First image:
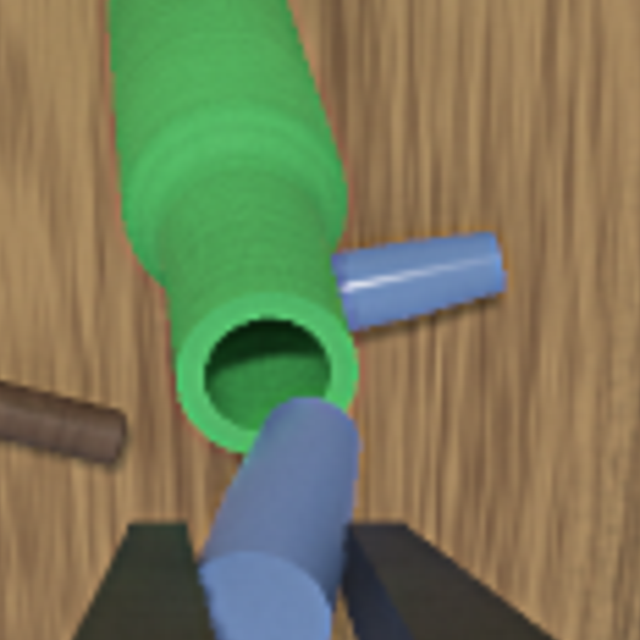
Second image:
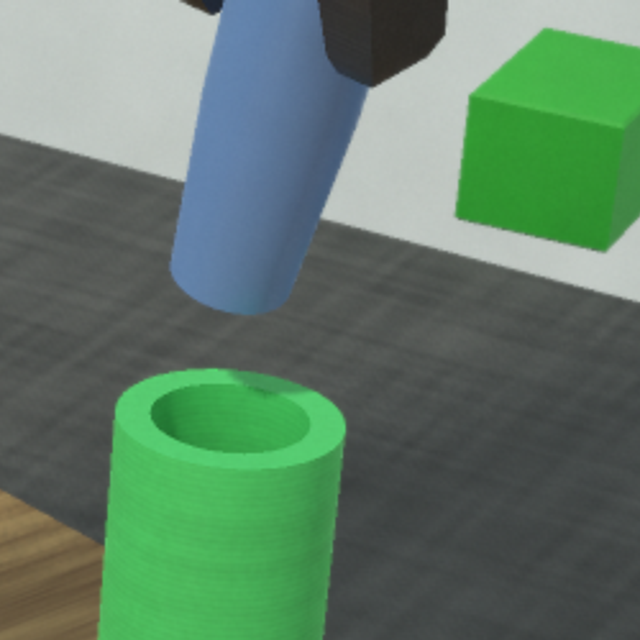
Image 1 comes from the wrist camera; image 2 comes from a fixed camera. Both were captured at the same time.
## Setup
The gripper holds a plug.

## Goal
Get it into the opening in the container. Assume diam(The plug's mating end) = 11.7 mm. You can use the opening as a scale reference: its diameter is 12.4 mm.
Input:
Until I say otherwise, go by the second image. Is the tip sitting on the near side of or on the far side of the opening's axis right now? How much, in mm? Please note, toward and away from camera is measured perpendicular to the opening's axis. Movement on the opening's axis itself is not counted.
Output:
Far side, 3.6 mm

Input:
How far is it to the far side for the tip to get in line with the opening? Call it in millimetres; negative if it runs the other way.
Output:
-3.6

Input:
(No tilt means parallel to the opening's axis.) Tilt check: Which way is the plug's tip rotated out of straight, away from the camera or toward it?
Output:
The tip is rotated 11° away from the camera.

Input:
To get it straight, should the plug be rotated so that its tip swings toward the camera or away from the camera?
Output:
Toward the camera

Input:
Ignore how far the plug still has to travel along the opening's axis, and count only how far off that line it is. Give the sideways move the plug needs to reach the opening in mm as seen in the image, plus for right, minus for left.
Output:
+1.0 mm

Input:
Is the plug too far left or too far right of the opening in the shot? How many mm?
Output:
Left, 1.0 mm

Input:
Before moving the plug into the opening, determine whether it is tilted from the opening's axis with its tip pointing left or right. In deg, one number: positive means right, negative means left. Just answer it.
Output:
-9

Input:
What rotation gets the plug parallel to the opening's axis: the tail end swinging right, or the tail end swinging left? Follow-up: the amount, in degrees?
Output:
Left, 9°

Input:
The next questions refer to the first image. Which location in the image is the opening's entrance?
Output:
(267, 375)

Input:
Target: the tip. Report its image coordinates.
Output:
(310, 442)

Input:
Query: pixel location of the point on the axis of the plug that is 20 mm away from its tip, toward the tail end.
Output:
(277, 549)

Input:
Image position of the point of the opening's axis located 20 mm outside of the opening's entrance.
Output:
(286, 478)

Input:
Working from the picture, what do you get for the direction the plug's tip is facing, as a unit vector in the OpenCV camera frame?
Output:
[0.24, -0.46, 0.86]

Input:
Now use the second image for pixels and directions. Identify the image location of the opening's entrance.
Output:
(230, 418)

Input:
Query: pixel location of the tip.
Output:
(230, 277)

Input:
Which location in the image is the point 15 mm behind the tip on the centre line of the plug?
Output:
(277, 112)

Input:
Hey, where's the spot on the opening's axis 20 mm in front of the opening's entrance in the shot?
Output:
(253, 173)

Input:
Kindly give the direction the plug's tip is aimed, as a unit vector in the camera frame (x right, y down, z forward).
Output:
[-0.20, 0.73, 0.65]

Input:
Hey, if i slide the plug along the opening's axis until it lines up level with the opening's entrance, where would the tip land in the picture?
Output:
(219, 397)

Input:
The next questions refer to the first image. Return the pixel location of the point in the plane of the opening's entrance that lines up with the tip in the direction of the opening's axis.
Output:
(299, 391)
